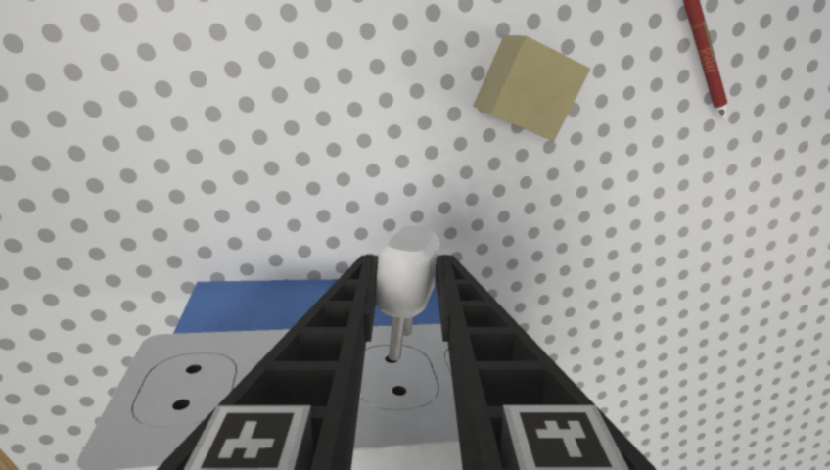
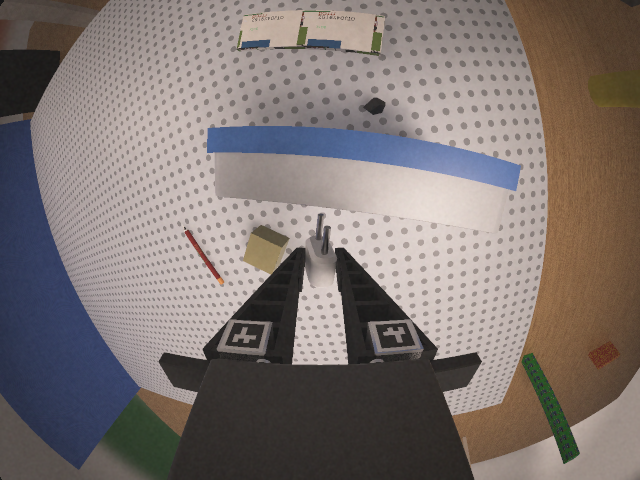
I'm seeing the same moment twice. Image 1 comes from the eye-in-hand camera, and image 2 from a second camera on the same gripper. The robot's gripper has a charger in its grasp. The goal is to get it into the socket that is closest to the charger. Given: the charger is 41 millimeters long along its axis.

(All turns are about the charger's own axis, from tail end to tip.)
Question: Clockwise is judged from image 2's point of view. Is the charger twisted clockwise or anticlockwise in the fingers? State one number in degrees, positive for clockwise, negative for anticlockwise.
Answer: -12

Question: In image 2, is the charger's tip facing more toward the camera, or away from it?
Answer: Toward

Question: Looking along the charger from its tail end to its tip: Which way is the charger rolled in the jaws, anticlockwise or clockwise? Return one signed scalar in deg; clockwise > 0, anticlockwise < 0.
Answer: 12
